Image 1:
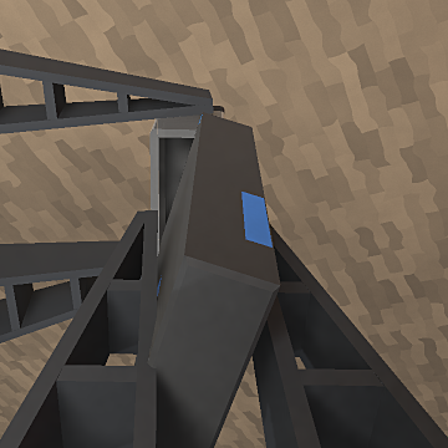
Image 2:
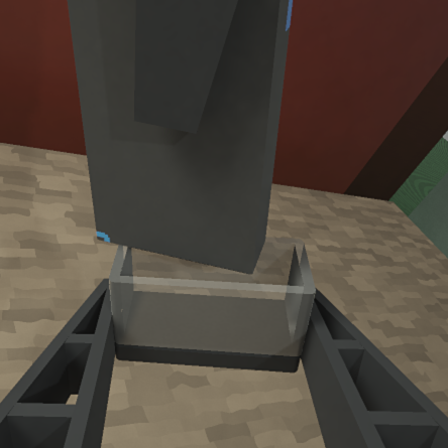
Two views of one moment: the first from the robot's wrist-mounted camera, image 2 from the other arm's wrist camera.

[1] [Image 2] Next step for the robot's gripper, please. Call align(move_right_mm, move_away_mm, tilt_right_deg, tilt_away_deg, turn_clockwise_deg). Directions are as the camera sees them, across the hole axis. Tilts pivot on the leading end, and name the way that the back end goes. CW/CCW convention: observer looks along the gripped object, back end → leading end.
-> align(6.8, -4.8, 1, 0, -16)
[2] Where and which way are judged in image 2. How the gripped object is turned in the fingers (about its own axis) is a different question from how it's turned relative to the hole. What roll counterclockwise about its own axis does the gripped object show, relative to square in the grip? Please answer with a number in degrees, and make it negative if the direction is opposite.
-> -16
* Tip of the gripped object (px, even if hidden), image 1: (205, 183)
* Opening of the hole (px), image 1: (186, 206)
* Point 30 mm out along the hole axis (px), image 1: (178, 265)
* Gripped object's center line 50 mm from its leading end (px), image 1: (197, 287)
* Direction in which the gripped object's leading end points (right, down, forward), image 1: [0.12, -0.29, 0.95]
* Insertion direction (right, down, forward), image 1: [0.12, -0.31, 0.94]
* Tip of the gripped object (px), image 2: (180, 242)
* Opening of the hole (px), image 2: (211, 259)
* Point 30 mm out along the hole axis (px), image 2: (219, 128)
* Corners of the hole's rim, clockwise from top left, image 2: (130, 235), (294, 243), (304, 286), (119, 275)
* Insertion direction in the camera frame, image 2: [0.00, 0.84, 0.55]
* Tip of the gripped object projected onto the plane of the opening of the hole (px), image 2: (180, 244)
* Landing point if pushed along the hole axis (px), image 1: (205, 182)
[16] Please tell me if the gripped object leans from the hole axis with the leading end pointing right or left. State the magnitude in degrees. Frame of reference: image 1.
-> 0°
